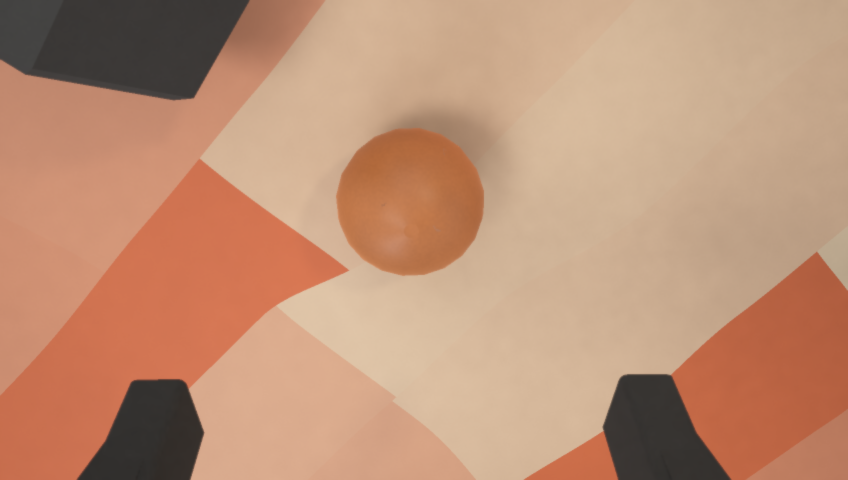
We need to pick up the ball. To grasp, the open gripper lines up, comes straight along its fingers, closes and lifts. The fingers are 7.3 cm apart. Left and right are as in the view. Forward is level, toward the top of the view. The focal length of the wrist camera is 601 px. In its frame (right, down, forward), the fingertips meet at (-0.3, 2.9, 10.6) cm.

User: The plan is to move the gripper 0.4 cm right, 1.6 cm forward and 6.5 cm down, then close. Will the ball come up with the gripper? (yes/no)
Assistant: yes
